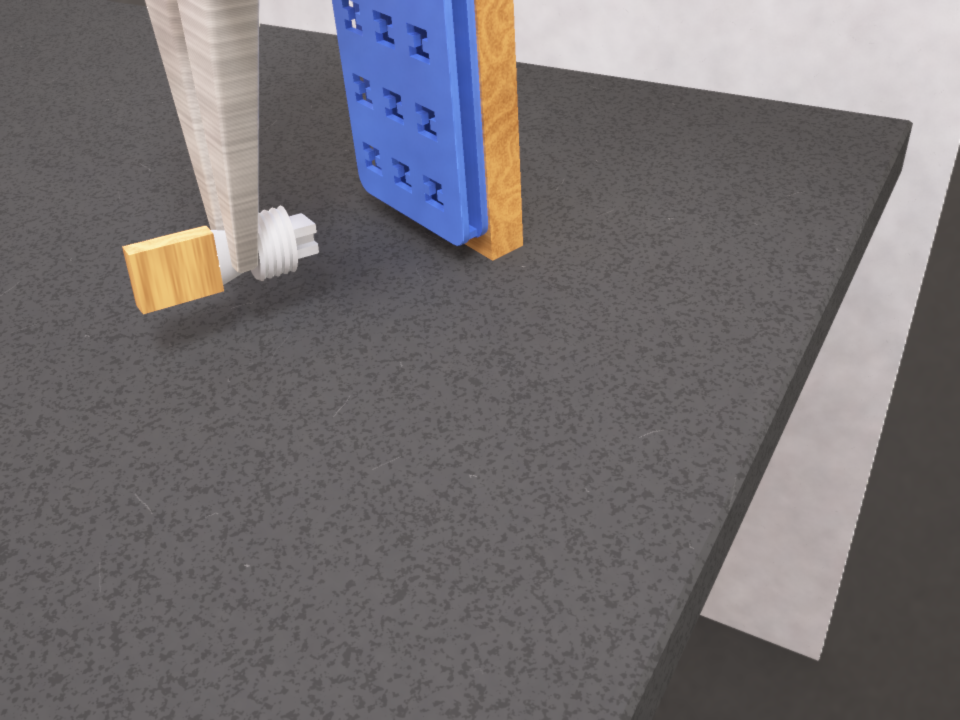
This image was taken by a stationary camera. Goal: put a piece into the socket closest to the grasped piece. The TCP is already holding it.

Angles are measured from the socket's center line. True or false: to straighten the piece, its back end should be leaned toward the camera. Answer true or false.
true
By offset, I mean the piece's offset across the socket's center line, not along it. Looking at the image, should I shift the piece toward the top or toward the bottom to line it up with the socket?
Shift it toward the bottom of the image.
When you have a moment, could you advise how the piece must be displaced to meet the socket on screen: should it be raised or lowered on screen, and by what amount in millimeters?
Lowered, 5 mm
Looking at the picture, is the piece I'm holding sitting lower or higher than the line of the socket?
higher
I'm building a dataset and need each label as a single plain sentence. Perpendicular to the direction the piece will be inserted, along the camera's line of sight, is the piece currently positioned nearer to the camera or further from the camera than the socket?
It is positioned further from the camera.
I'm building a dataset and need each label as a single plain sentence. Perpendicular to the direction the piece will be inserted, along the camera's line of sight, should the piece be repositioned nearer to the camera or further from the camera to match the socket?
It should be repositioned nearer to the camera.
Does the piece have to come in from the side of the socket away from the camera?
Yes
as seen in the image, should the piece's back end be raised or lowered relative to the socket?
it should be lowered.
